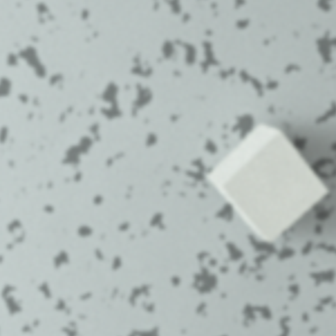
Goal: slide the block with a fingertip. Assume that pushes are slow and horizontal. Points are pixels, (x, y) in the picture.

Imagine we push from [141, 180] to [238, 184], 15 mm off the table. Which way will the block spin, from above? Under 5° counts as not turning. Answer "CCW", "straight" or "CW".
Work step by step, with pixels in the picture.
In the picture, it goes mostly right.
The center of mass is at [265, 183]. Projected to the push's height, it's at [270, 186].
The push's line passes through the center of mass.
Pushing right, through the center of mass, slides it with almost no turn.
Answer: straight
